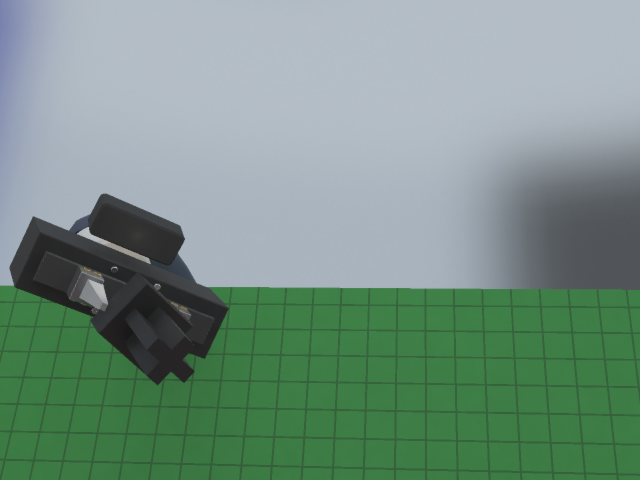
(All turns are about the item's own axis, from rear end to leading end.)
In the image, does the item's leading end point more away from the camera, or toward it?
toward

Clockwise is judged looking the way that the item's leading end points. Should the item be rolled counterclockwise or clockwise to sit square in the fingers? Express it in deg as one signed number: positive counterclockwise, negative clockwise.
-21
